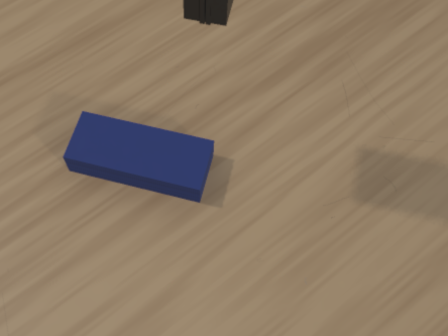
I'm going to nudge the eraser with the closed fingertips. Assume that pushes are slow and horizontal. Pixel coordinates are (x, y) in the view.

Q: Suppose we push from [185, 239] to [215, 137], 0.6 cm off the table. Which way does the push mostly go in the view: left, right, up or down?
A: up

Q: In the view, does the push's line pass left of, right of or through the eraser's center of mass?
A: Right of it

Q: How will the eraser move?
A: It slides, and turns counterclockwise by about 50° (seen from above).
